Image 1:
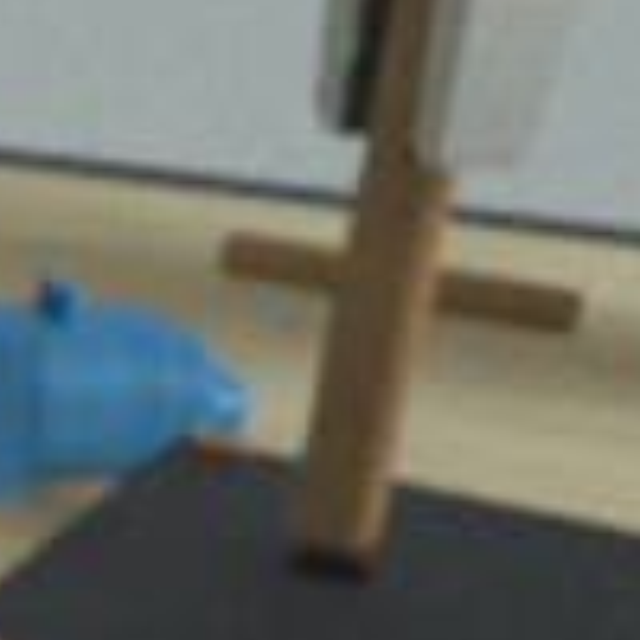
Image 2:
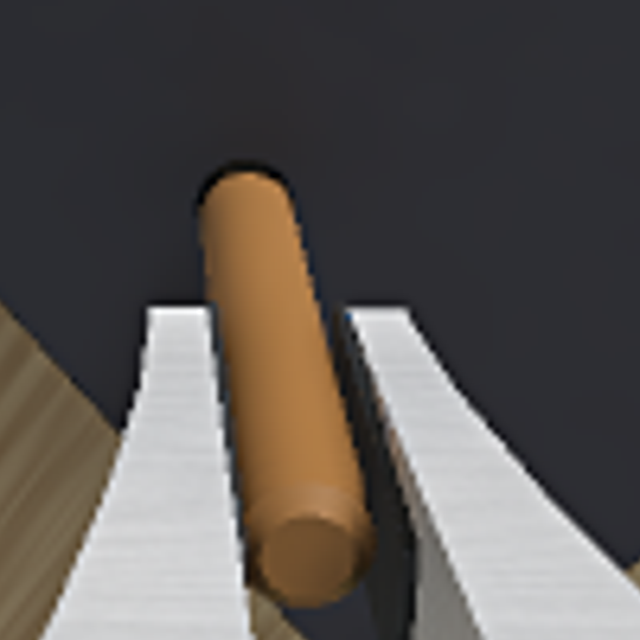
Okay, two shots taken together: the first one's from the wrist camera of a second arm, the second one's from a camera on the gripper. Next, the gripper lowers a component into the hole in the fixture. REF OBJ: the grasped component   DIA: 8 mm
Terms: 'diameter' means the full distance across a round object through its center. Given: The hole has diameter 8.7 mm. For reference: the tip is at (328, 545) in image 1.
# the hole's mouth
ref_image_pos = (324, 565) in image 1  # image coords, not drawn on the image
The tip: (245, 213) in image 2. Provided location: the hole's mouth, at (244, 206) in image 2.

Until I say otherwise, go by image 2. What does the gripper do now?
It's lined up and straight, so slide it straight in.
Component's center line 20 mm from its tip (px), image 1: (376, 323)
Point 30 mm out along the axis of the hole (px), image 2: (266, 331)
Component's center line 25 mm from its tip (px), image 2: (264, 315)
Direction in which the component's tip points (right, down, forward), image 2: [0.00, -0.40, 0.92]
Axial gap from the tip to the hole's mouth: 2 mm
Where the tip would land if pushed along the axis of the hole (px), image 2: (244, 206)
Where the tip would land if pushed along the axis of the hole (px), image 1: (324, 565)
